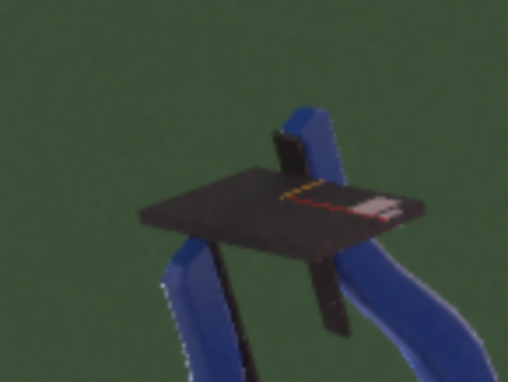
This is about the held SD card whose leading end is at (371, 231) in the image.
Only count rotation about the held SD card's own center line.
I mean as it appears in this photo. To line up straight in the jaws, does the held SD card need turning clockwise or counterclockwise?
counterclockwise

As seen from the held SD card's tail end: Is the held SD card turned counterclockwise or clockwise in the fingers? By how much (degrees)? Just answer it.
26.1° counterclockwise

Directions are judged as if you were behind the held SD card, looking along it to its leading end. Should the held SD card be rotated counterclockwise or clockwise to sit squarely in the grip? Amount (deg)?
26.1° clockwise
